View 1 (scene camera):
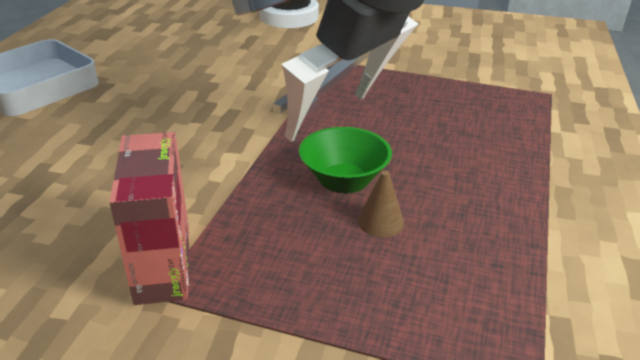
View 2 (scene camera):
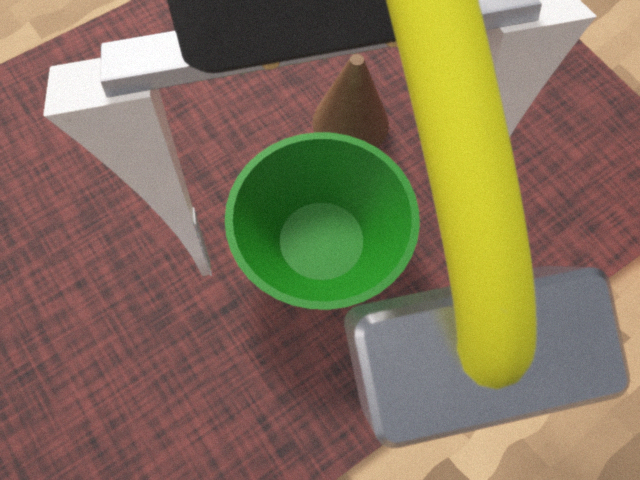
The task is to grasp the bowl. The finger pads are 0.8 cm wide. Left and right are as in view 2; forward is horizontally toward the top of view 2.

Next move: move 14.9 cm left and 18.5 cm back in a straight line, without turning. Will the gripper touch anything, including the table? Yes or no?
No
